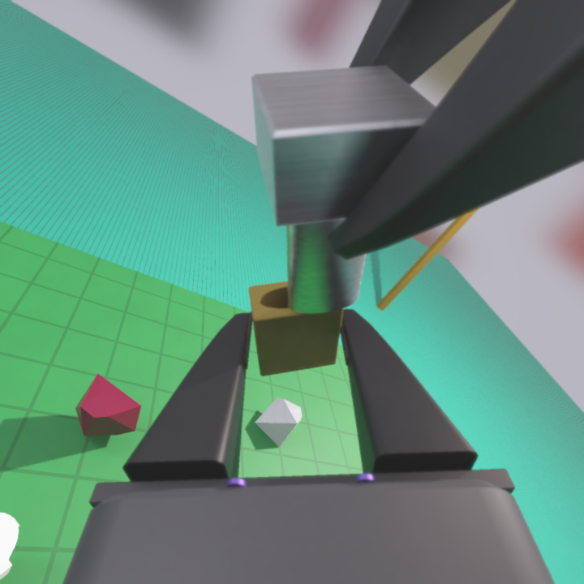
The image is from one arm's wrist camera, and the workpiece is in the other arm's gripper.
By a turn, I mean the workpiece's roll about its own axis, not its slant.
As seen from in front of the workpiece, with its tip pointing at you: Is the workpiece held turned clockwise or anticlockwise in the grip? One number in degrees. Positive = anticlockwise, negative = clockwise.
-5
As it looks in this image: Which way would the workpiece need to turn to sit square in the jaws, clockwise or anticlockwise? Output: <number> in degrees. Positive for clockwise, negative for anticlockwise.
5
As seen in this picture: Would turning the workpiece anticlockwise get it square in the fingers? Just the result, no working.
No
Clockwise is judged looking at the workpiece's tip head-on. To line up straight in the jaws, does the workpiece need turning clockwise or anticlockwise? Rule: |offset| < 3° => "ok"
Anticlockwise
